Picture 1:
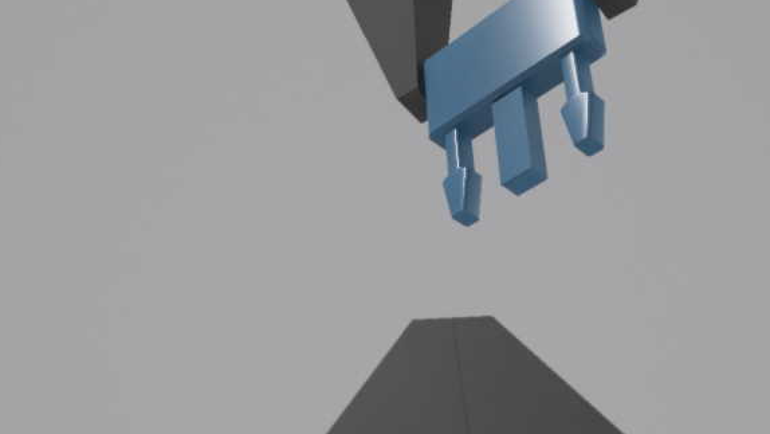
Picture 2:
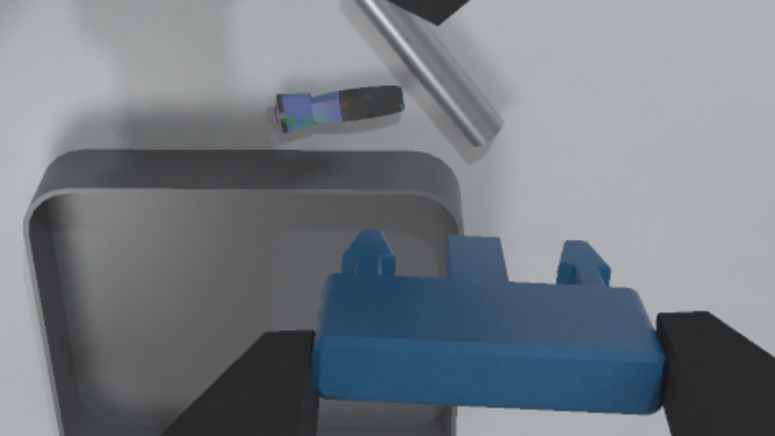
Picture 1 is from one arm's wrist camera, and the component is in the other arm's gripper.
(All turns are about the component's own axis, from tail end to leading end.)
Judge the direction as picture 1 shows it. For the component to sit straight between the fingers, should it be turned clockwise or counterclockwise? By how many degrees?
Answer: clockwise, 6 degrees
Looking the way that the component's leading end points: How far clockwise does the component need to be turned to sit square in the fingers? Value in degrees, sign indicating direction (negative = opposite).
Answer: -6
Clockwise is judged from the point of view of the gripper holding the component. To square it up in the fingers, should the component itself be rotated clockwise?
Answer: no
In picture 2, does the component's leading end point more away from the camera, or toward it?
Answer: away
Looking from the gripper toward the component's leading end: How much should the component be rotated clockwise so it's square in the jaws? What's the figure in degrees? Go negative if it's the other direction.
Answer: -6
